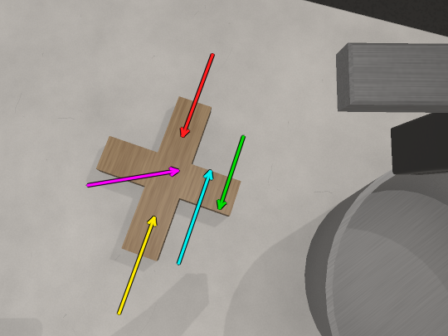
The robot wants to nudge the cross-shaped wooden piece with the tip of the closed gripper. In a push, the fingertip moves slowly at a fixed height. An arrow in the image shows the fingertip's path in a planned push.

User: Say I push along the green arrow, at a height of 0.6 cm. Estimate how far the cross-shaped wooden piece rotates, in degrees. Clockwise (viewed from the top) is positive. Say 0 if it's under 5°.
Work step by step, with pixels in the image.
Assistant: The push goes from (243, 136) to (219, 208).
In the image, it goes mostly down.
The center of mass is at (168, 176).
The push's line passes right of the center of mass.
Pushing down, right of the center of mass, turns it clockwise.
Answer: 29
